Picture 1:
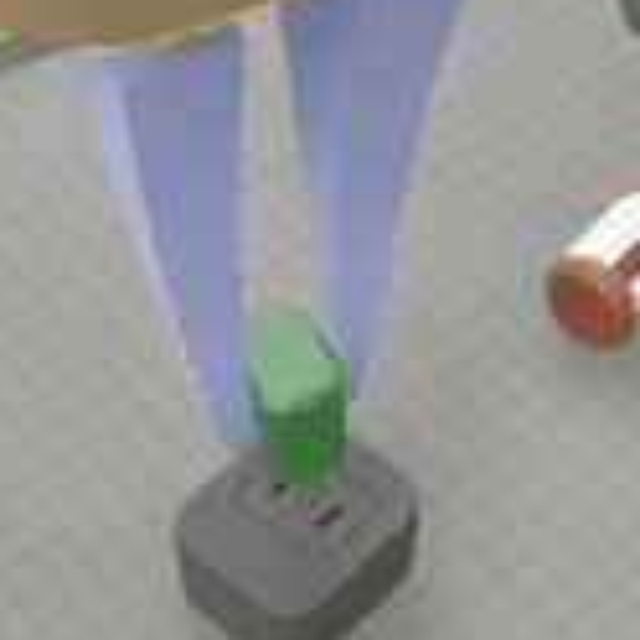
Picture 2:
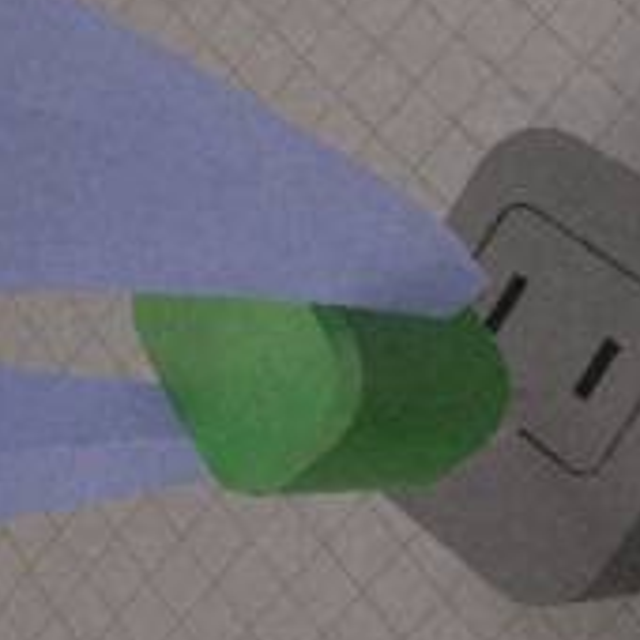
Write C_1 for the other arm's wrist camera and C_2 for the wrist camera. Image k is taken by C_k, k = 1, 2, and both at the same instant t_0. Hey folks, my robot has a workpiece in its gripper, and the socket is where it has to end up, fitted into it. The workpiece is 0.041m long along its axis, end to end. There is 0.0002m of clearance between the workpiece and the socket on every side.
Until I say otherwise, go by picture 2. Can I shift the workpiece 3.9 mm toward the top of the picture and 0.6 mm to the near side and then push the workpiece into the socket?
Not yet. Tilt the workpiece's tail end 3° toward the top of the picture, pivoting on its tip. Twist it 21° counterclockwise, as seen from its tail end. Then make that move, and guide it straight in.
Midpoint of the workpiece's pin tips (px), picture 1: (295, 485)
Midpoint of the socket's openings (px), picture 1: (306, 500)
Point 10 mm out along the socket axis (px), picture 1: (305, 470)
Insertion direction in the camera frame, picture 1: [-0.03, 0.52, 0.85]
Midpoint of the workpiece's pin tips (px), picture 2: (494, 361)
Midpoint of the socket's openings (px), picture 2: (550, 336)
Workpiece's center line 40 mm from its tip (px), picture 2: (237, 335)
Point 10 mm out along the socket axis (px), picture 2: (507, 323)
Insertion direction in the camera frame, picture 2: [0.46, 0.05, 0.88]
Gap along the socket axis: 9.5 mm
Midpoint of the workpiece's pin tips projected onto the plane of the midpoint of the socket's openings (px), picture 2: (535, 371)
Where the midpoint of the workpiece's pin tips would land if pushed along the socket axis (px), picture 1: (296, 514)
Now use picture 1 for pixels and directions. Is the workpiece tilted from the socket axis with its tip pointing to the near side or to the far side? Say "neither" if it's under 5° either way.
neither
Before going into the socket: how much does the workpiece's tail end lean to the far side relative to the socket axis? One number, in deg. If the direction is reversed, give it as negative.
-3
